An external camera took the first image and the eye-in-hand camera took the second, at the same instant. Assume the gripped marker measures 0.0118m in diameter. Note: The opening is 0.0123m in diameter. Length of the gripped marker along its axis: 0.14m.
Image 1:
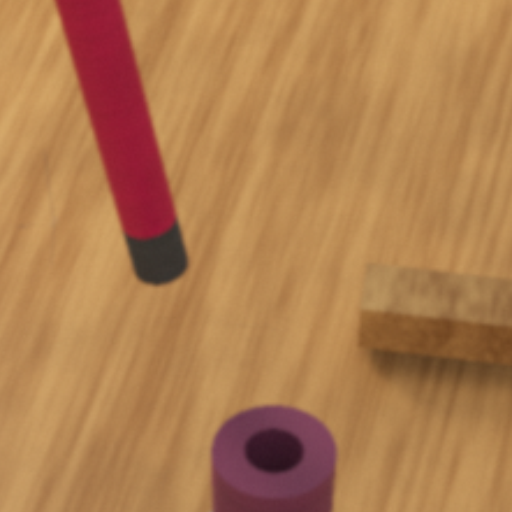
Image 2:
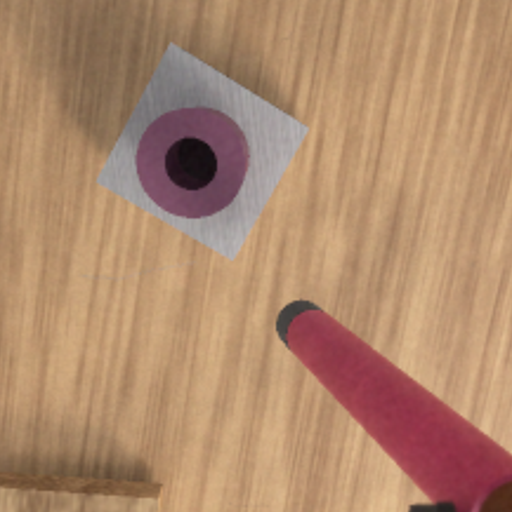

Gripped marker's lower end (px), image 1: (162, 269)
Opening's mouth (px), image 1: (274, 450)
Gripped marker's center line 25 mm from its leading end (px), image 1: (136, 175)
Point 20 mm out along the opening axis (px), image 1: (276, 380)
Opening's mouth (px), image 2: (191, 164)
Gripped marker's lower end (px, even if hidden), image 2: (300, 324)
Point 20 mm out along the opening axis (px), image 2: (183, 169)
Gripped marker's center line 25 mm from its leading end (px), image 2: (324, 346)
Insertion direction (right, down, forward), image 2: [-0.09, -0.28, 0.96]
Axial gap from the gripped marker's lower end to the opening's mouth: 0.0149 m
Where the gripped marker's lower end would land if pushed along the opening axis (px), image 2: (298, 311)
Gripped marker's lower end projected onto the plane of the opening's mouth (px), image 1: (164, 321)
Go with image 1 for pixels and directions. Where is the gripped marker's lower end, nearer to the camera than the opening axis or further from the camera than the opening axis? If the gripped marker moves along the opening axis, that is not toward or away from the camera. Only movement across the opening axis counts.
Further
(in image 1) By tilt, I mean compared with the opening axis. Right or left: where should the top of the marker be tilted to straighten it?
right
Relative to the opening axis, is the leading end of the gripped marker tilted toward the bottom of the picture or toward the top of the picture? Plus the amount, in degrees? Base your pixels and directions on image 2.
Down, 1 degree
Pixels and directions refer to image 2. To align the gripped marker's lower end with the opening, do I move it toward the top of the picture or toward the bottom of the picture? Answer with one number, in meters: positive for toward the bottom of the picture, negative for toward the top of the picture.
-0.0360
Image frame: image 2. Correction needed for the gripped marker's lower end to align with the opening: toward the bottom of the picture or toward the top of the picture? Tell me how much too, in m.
Up, 0.0360 m
